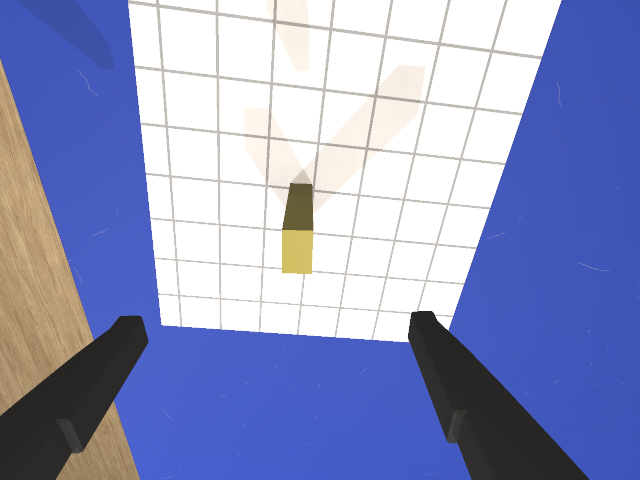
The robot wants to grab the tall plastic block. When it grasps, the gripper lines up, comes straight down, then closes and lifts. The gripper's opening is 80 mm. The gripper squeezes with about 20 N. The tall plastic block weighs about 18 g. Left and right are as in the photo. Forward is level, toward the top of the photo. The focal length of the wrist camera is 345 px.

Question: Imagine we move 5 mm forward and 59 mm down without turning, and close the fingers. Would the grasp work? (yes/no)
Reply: yes

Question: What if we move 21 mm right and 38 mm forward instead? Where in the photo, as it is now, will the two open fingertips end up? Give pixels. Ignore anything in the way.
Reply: (197, 211) and (503, 209)

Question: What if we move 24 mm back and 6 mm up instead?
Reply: (154, 402) and (405, 396)

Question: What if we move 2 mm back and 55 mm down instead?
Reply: (199, 251) and (376, 249)
